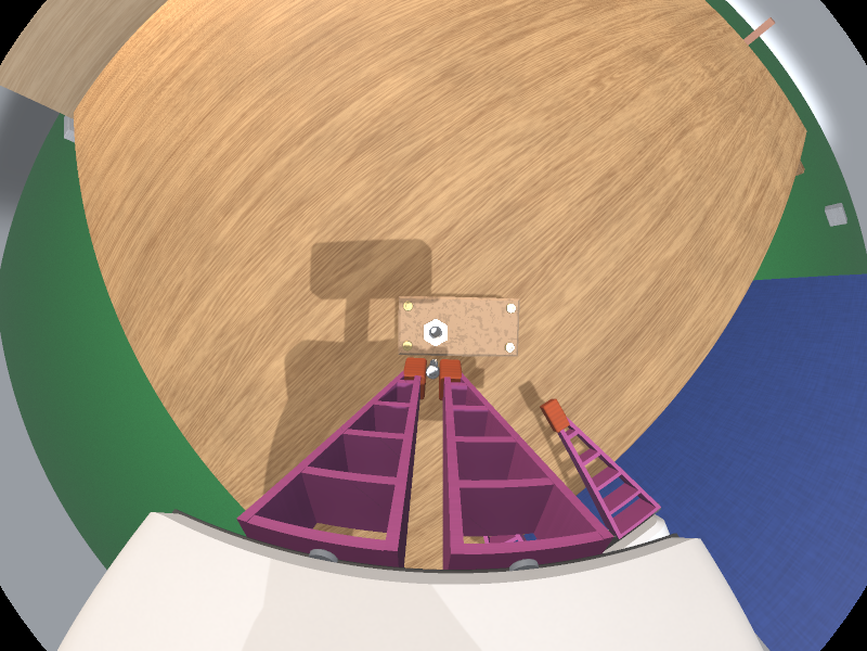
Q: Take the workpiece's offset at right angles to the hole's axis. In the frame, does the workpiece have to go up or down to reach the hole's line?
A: It has to go up in the frame.
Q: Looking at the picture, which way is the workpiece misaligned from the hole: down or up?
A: Down
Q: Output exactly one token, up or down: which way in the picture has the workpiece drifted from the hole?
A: down
